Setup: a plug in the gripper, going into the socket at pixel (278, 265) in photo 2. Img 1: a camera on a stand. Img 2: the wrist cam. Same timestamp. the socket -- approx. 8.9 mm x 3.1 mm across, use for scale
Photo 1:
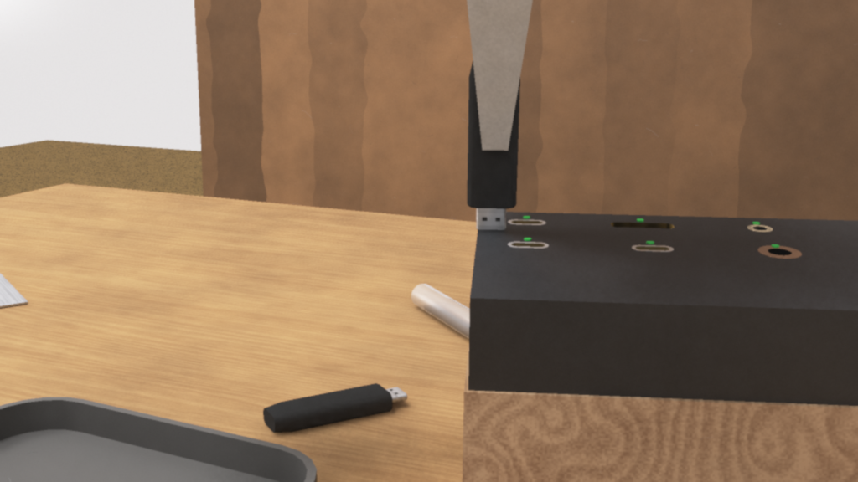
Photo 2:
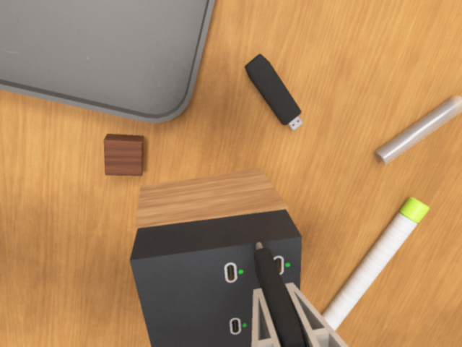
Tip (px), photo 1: (490, 229)
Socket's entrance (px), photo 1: (526, 222)
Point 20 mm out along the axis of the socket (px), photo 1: (529, 154)
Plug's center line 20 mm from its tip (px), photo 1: (492, 159)
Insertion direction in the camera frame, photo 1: [0.00, 0.95, 0.31]
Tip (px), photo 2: (259, 249)
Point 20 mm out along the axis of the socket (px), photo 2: (292, 300)
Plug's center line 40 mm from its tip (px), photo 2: (286, 330)
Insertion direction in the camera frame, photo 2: [-0.13, -0.40, 0.91]
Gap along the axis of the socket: 0.0002 m
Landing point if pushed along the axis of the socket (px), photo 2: (258, 249)
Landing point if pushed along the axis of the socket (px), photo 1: (490, 229)
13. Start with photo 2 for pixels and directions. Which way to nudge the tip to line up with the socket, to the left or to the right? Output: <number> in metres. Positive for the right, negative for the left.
0.0053
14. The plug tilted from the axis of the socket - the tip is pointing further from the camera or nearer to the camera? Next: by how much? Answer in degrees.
0°
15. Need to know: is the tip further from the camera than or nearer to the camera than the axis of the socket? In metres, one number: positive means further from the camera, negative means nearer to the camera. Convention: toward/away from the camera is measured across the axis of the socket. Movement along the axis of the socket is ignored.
-0.0120
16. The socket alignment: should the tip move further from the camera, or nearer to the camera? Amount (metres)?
Further, 0.0120 m
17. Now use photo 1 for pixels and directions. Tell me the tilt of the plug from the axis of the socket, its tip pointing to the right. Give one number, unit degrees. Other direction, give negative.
0
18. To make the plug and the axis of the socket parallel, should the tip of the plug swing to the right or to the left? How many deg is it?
0°
